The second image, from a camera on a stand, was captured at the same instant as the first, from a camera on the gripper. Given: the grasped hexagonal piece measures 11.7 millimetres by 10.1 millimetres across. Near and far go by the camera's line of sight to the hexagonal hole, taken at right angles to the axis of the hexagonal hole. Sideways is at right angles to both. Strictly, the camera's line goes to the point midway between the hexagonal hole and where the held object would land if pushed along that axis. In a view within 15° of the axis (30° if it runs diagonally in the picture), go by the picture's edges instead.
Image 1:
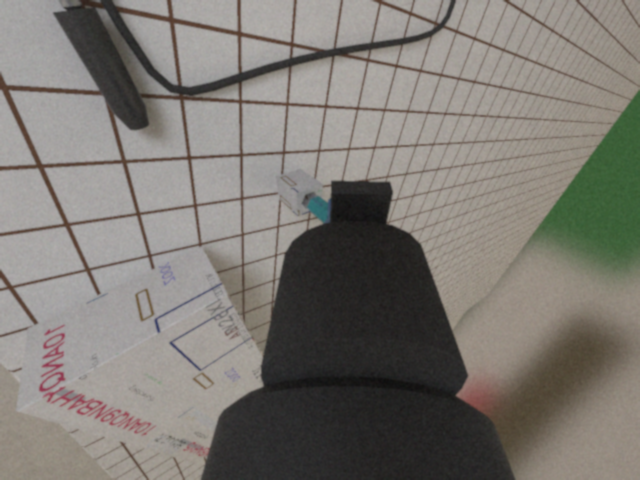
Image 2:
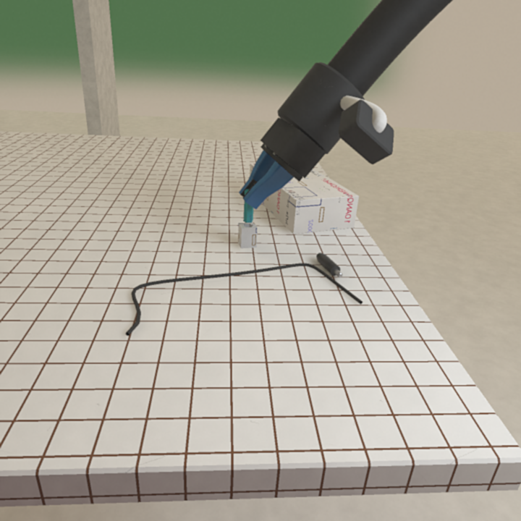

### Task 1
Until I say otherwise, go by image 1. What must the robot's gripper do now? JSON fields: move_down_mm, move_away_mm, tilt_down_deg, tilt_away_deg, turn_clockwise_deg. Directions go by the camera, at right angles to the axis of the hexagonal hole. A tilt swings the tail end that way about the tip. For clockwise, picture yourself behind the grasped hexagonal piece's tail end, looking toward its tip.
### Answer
{"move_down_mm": 0.0, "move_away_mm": 0.0, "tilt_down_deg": 0, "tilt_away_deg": 0, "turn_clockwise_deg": 0}
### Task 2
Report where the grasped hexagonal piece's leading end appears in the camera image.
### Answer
(314, 204)
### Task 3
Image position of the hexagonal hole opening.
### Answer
(310, 200)
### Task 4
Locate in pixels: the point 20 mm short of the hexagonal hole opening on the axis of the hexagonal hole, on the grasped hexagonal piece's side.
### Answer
(329, 216)
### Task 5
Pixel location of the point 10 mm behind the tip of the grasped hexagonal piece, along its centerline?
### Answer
(324, 212)
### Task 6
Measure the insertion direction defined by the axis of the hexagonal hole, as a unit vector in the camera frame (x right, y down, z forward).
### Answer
[-0.58, -0.54, 0.62]
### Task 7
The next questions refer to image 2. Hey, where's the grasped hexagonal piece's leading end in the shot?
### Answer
(248, 221)
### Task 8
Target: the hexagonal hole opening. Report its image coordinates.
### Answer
(247, 225)
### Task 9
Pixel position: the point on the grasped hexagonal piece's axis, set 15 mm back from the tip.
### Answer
(248, 209)
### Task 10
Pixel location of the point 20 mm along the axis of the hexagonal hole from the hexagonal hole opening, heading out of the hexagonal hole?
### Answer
(248, 209)
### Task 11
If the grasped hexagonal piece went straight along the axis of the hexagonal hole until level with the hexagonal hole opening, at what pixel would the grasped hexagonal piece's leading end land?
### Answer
(247, 225)
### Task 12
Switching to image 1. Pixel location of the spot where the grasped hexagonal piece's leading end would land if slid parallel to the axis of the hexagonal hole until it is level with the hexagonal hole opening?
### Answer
(310, 200)
